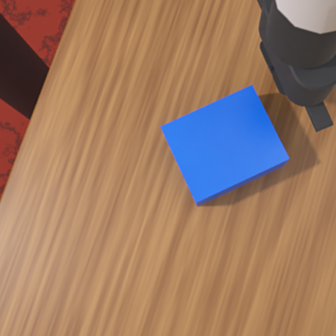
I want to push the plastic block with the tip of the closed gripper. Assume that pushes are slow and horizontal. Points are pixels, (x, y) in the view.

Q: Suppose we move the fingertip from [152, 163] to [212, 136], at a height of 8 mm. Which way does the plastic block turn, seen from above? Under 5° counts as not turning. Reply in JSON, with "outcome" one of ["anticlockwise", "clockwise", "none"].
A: {"outcome": "clockwise"}
